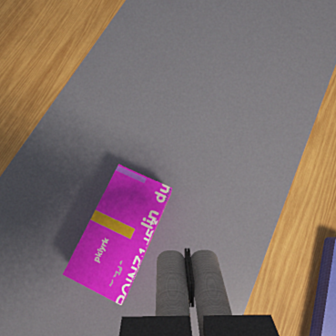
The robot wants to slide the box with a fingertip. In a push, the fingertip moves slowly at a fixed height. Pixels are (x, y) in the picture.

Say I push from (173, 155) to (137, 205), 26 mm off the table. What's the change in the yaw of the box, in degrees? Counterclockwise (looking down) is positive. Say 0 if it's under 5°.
0
